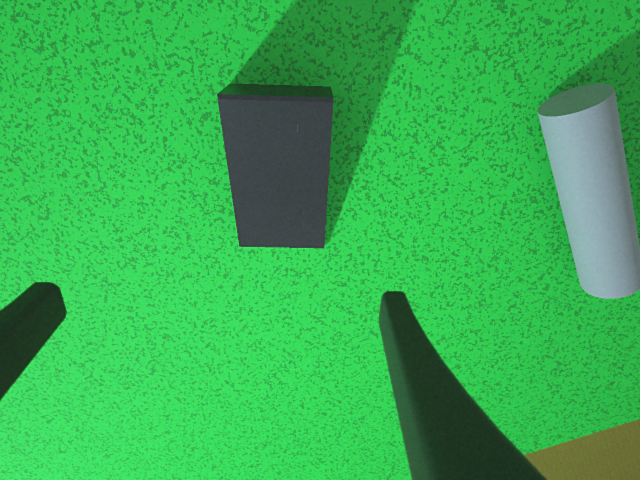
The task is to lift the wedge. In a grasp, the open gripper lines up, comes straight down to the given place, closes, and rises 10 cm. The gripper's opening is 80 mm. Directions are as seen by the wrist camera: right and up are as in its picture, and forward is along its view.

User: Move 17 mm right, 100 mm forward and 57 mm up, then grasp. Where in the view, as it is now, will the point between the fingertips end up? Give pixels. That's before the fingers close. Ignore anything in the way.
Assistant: (304, 157)

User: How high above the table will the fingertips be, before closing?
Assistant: 17 mm

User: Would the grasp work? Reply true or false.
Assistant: true
